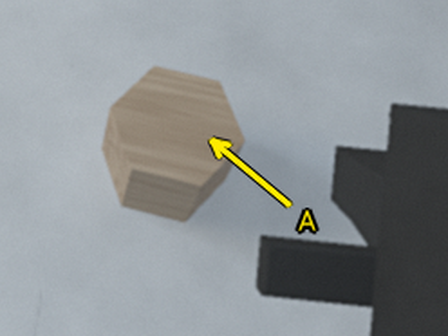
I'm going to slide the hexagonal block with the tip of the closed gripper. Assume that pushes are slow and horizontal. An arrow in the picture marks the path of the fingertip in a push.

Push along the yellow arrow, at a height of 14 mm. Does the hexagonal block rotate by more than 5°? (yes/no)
yes

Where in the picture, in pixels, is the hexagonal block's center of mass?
(169, 144)

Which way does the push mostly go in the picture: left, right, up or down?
left

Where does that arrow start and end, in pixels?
From (288, 204) to (212, 141)
